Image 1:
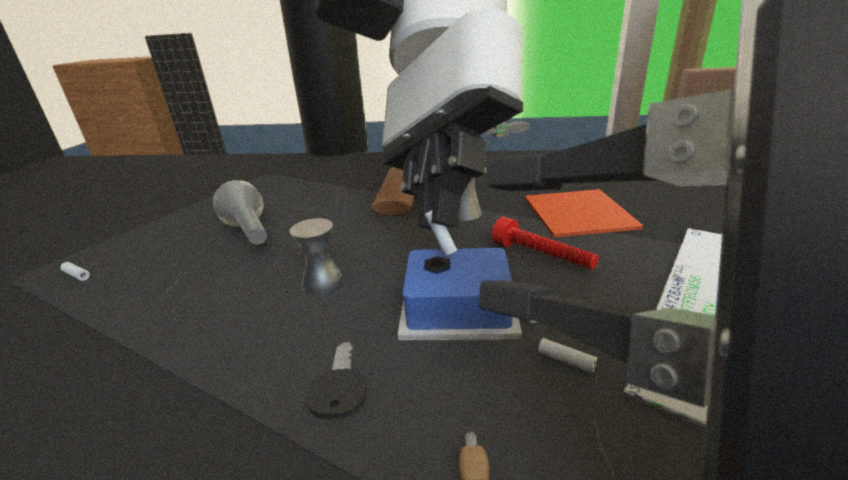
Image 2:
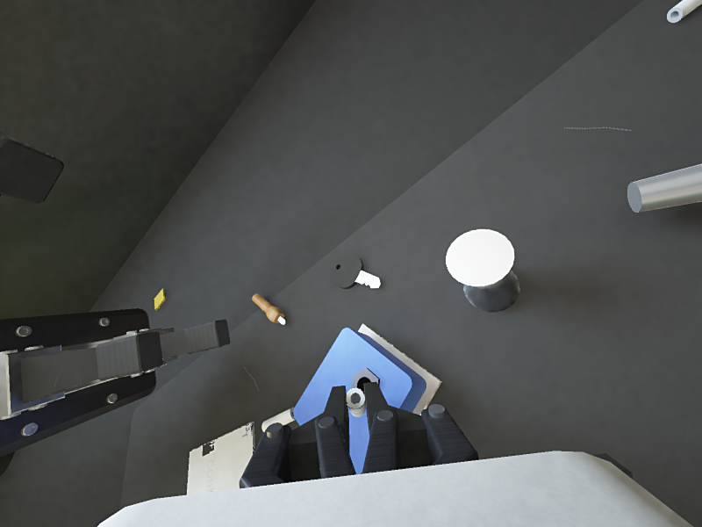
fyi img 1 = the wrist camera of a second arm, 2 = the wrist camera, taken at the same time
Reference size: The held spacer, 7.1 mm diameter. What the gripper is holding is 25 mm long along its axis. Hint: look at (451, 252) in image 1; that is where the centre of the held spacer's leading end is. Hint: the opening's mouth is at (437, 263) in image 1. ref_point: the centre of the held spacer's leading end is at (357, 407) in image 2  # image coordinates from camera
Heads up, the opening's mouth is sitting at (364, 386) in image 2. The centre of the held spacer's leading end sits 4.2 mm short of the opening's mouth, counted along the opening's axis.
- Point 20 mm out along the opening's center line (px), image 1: (435, 230)
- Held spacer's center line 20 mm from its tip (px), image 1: (434, 219)
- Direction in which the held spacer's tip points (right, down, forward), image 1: [0.45, 0.88, 0.14]
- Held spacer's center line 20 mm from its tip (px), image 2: (355, 400)
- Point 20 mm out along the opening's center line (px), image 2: (340, 384)
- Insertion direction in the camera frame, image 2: [0.53, 0.38, 0.76]
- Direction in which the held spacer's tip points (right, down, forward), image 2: [0.05, 0.58, 0.81]
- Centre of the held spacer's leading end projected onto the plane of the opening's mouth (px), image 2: (362, 407)
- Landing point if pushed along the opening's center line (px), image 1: (451, 258)

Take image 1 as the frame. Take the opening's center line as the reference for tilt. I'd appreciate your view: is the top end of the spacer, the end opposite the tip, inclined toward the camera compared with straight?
No

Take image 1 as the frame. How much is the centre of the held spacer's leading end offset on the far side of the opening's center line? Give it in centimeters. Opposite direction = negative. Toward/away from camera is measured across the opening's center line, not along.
0.4

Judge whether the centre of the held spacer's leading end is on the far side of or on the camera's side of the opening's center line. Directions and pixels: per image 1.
Far side

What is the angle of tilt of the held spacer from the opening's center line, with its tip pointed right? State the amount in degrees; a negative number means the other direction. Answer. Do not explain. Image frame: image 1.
24

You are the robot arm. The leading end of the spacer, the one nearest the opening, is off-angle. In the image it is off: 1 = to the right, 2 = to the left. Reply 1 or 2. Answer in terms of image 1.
1
